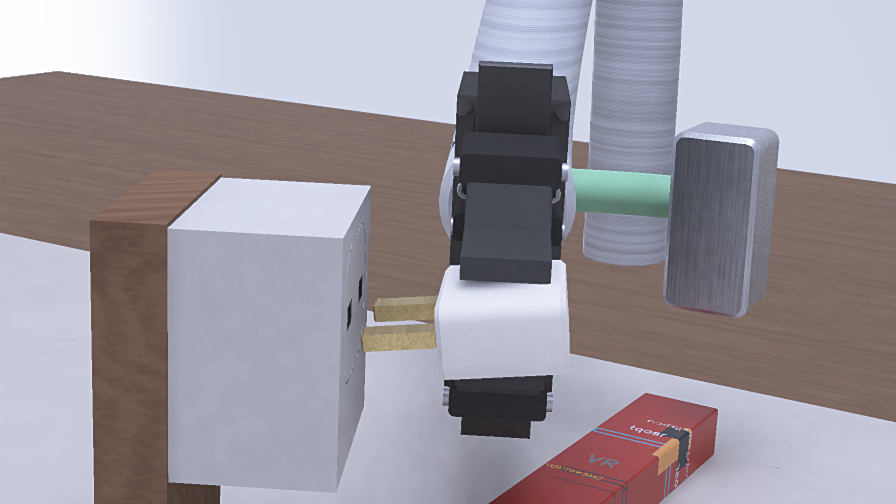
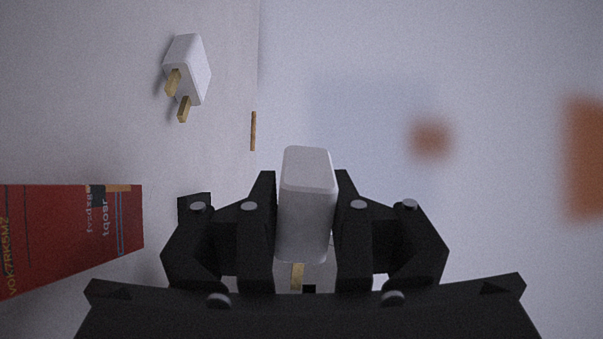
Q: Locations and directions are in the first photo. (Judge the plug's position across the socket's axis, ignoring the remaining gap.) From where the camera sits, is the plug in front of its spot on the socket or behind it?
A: behind
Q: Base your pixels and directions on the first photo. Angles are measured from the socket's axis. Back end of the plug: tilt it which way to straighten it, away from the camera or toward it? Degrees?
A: Away from the camera, 3.3°
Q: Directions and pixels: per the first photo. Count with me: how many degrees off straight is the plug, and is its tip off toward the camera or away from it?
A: 3.3 degrees, away from the camera.
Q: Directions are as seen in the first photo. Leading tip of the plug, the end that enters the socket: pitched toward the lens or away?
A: Away
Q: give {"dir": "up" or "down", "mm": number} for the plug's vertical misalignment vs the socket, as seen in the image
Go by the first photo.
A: {"dir": "down", "mm": 5.2}
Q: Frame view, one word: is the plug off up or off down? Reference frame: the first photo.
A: down
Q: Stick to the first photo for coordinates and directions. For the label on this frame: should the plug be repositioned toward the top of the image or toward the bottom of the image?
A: Top
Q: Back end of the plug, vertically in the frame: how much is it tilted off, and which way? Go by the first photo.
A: 6.2°, up
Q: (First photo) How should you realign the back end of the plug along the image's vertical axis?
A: Tilt it down
